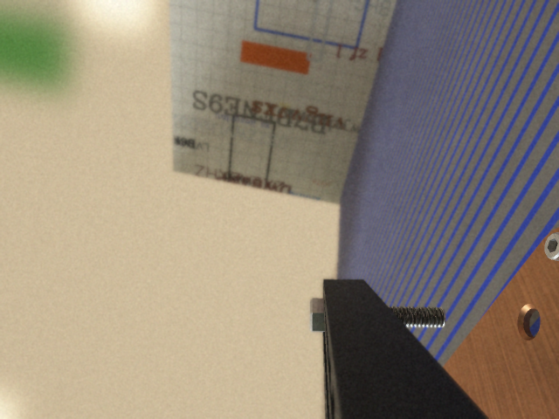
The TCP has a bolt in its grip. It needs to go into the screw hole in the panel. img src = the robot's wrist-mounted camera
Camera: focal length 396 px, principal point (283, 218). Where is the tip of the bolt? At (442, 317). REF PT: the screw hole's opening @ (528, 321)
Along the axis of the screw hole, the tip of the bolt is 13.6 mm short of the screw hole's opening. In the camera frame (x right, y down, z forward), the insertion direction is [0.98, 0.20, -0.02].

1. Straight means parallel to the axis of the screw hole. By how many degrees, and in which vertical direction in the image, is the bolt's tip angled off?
11° up
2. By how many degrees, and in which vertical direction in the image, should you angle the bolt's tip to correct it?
11° down
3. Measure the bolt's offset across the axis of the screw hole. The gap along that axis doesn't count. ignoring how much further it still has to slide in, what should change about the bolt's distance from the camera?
make it closer
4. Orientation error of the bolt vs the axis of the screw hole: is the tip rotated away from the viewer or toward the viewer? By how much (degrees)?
3° toward
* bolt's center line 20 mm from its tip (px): (359, 315)
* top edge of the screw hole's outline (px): (529, 307)
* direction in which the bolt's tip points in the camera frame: [1.00, 0.00, -0.05]
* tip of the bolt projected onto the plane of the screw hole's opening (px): (498, 328)
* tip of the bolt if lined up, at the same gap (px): (465, 309)
